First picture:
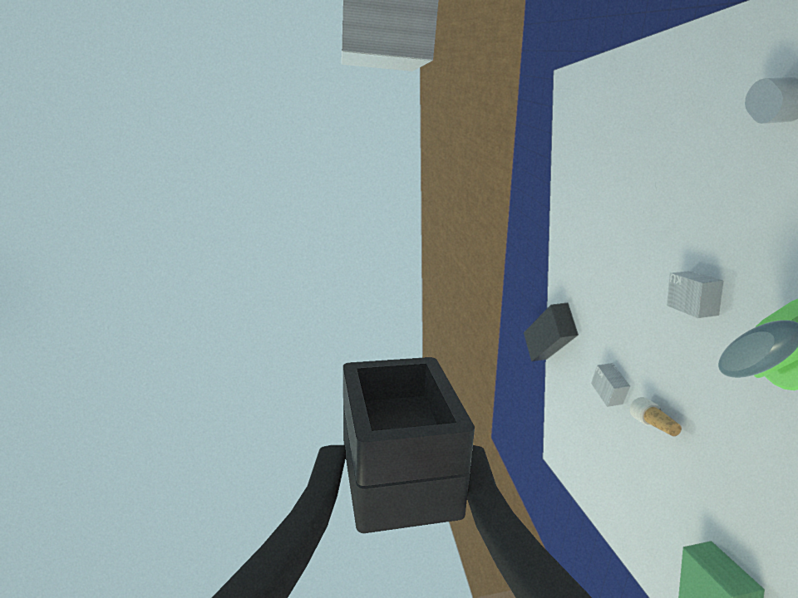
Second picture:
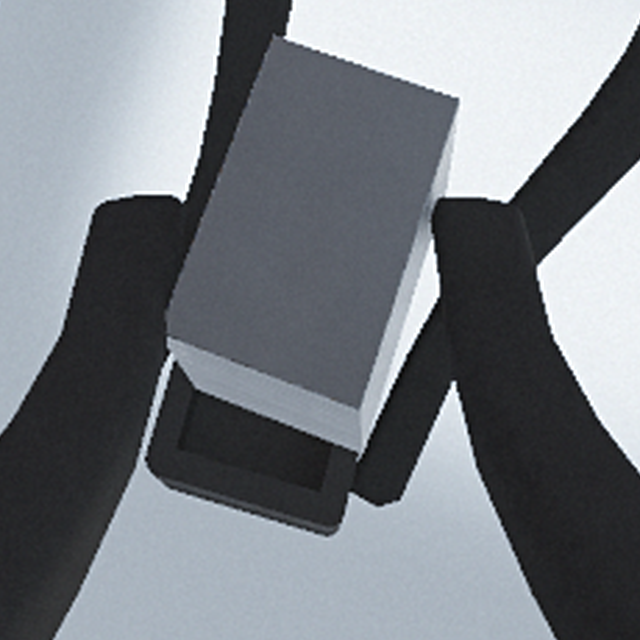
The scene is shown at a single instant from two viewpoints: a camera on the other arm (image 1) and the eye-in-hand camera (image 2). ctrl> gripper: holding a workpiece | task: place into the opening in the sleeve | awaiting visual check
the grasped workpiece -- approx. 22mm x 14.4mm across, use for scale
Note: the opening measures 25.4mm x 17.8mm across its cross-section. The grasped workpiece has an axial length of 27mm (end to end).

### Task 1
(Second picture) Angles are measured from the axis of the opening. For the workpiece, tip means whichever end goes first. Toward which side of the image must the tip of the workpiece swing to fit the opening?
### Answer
Left

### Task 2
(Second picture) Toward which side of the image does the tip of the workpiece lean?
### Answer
Right

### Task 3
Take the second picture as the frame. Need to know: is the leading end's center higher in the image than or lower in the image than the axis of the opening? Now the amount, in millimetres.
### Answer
3.4 mm lower

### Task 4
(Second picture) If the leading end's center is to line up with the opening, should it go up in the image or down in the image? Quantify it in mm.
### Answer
3.4 mm up

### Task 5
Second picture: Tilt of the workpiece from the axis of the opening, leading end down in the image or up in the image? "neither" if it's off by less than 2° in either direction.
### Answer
neither

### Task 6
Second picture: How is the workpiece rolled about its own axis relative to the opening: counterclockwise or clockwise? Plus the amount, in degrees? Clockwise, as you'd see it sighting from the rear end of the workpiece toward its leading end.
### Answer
5° clockwise

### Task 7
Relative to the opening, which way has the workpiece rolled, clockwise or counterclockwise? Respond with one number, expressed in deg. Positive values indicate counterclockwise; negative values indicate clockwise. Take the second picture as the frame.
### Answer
-5

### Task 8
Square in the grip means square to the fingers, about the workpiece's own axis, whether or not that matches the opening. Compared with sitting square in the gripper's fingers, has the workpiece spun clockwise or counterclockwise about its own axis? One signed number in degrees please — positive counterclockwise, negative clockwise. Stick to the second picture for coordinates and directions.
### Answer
-20

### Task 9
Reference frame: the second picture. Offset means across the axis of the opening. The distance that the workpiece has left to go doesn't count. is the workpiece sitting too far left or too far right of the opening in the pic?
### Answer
too far right

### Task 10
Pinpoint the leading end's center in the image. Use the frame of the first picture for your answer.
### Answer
[382, 62]

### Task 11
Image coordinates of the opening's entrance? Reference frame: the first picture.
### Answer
[402, 393]

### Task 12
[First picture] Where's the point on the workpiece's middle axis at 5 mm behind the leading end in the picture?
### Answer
[383, 31]

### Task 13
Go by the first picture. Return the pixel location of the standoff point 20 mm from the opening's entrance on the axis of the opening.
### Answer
[405, 312]

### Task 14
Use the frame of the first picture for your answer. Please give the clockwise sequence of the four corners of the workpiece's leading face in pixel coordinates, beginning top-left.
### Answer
[341, 51], [433, 60], [413, 71], [341, 64]

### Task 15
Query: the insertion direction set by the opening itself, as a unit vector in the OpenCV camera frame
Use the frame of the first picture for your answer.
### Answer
[-0.04, 0.93, 0.36]

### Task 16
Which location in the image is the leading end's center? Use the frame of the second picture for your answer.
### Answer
[325, 288]

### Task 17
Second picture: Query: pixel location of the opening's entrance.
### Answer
[277, 359]

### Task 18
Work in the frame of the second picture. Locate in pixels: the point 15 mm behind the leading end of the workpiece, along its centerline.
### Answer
[319, 249]

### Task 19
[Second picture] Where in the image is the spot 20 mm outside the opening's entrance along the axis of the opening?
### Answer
[274, 334]

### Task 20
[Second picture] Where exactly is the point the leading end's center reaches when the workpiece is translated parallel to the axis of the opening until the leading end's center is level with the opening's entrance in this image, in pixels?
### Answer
[318, 390]

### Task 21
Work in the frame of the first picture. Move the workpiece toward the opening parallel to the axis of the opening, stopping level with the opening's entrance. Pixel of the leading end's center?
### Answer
[375, 390]

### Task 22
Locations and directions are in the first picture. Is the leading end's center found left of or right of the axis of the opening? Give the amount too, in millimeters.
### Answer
6.0 mm left

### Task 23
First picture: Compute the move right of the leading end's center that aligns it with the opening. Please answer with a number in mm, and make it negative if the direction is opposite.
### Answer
6.0
